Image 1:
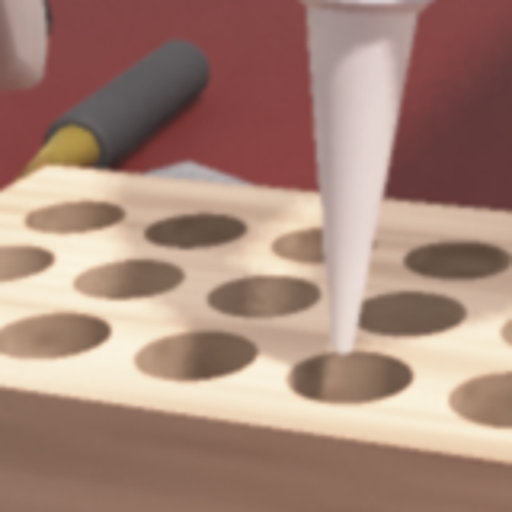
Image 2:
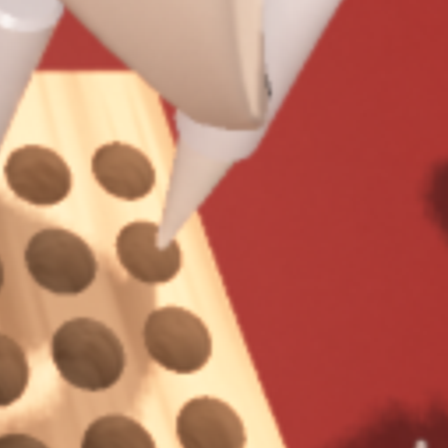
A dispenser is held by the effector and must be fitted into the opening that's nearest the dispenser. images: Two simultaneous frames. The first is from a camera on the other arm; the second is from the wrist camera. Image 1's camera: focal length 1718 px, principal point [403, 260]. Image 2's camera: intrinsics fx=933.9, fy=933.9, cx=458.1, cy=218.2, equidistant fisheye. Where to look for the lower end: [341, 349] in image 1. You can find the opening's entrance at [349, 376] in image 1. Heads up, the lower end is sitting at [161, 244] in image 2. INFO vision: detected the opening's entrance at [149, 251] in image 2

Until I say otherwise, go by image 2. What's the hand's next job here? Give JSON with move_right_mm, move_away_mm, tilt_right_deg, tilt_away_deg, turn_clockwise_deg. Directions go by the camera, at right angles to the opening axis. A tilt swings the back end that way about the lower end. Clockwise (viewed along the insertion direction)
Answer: {"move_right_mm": -0.9, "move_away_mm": -0.5, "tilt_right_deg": 7, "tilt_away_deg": 4, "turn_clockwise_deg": 0}
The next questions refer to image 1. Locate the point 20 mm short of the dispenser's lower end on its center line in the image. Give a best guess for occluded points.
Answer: [354, 135]
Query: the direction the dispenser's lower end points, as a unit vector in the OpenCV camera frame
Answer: [-0.07, 0.97, 0.25]
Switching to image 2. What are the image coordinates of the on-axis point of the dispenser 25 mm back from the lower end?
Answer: [203, 155]
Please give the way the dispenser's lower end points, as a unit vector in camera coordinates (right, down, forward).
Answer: [-0.48, 0.52, 0.70]
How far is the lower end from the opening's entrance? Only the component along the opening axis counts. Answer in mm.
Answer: 3.1 mm
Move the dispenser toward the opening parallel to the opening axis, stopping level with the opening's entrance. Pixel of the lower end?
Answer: [154, 253]
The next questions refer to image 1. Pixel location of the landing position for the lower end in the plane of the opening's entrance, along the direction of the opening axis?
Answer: [342, 380]
